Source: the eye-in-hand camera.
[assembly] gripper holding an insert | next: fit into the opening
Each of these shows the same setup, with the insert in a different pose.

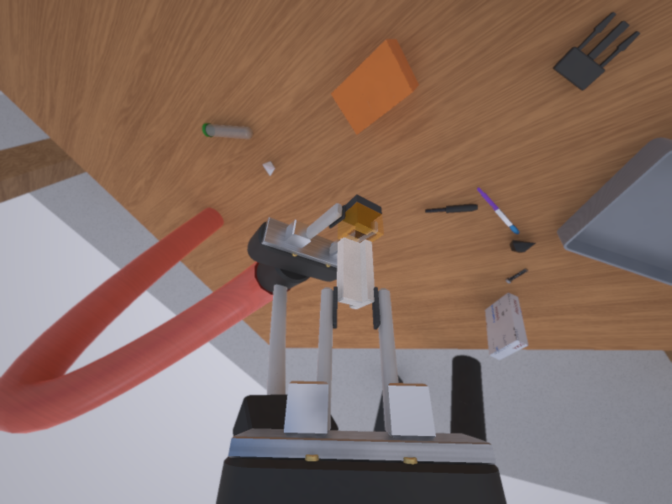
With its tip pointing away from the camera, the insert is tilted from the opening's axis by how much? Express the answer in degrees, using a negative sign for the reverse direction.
0
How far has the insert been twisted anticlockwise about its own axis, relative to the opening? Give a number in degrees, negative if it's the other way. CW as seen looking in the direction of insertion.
3

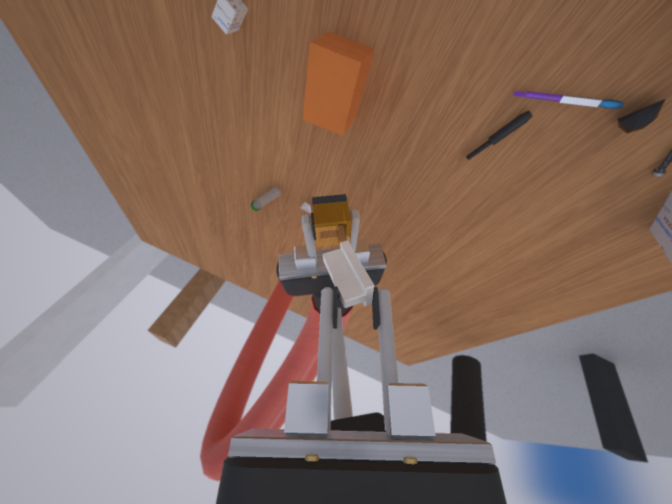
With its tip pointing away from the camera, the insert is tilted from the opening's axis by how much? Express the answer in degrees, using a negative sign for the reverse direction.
8
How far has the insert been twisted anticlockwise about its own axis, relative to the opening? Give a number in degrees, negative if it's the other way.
0

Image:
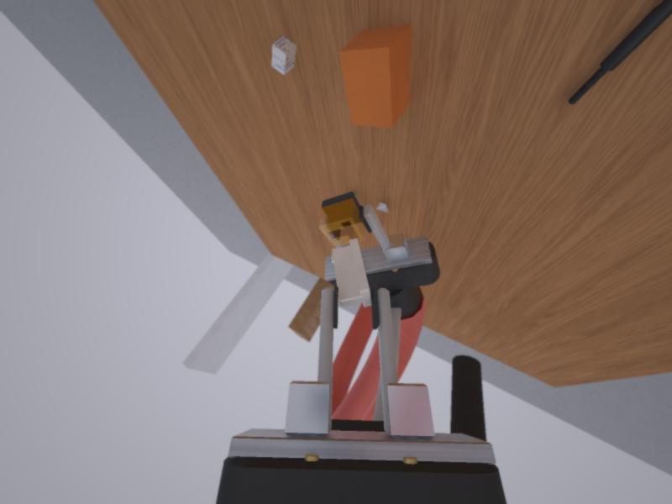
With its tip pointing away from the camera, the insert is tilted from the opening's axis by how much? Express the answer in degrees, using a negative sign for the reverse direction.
6
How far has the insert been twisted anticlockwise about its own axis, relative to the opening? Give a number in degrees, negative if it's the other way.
-13

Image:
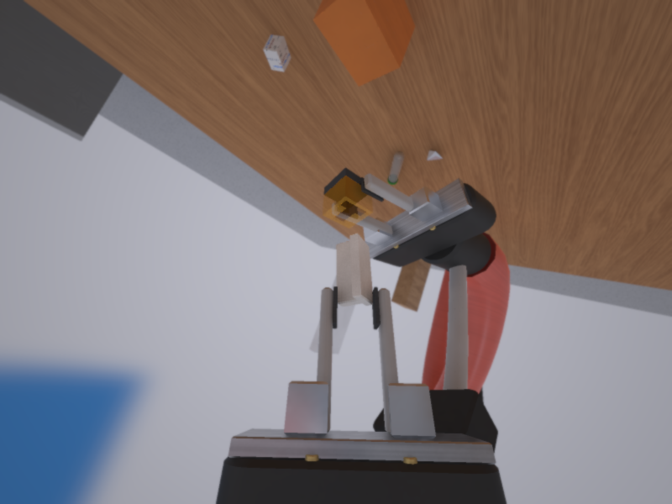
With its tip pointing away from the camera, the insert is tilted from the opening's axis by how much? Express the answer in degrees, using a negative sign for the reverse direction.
0
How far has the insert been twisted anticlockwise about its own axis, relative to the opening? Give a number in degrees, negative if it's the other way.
-23
